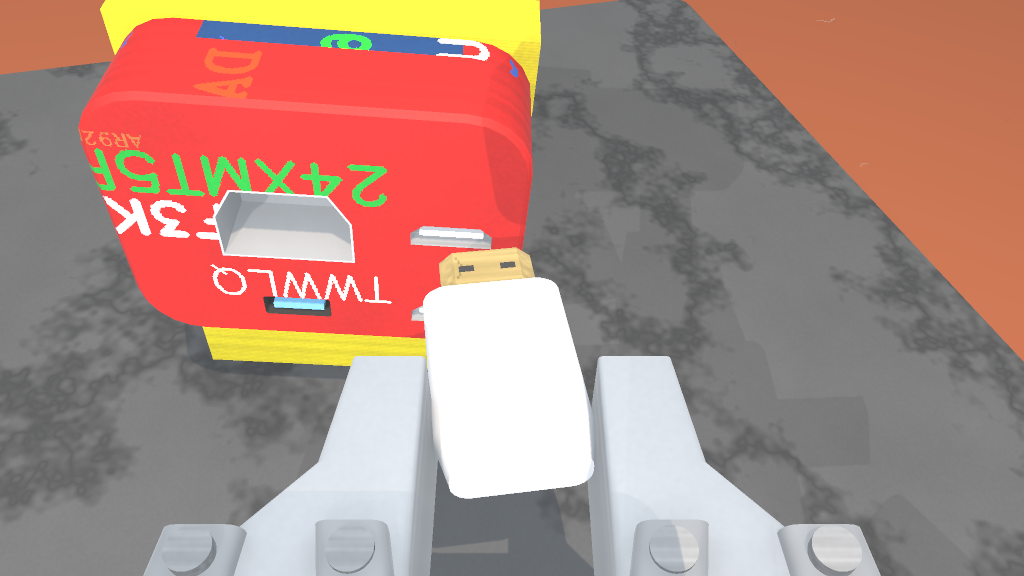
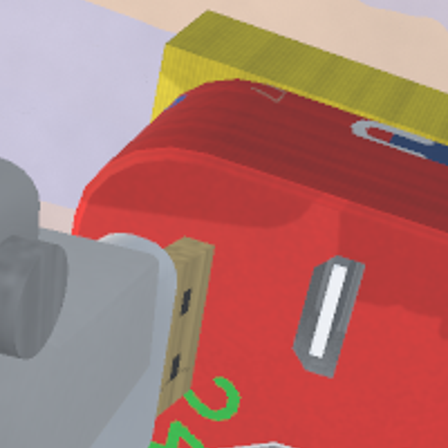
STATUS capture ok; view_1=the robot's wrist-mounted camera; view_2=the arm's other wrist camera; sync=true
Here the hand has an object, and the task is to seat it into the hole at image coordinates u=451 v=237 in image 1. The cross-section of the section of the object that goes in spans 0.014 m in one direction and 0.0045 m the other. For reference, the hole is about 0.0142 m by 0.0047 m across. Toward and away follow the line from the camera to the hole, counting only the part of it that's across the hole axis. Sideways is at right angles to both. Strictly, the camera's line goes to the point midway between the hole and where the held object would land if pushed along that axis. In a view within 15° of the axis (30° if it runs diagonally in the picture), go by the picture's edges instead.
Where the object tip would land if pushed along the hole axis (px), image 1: (486, 194)
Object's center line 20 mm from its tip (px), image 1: (500, 352)
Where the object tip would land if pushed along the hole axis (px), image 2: (233, 236)
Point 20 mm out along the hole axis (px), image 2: (268, 427)
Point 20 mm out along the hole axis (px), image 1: (445, 326)
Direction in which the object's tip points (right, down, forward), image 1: [-0.13, -0.64, 0.75]

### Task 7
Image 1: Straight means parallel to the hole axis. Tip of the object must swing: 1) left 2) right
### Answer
2

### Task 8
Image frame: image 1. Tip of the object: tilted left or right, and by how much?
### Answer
Left by 7°
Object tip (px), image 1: (484, 260)

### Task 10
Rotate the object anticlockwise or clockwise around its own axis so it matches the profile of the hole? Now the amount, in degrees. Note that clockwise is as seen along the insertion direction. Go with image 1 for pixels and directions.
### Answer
5 deg clockwise

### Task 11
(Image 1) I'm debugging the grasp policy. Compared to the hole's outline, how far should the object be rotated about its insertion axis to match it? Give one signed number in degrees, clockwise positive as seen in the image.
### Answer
5°
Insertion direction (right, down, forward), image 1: [0.00, -0.75, 0.66]
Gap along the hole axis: 15 mm
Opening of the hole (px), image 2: (325, 315)
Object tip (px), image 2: (179, 310)

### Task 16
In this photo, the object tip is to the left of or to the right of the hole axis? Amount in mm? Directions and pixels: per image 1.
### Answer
6 mm right

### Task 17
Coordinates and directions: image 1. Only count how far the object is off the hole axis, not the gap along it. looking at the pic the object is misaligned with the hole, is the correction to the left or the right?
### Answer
to the left

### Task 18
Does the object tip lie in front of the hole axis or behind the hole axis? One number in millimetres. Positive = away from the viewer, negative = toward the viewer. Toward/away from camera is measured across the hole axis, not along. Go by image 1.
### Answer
-11

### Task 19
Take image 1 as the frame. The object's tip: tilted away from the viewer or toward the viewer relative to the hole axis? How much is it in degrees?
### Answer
9 deg away

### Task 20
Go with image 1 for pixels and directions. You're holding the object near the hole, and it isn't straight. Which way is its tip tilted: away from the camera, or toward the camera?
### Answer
away
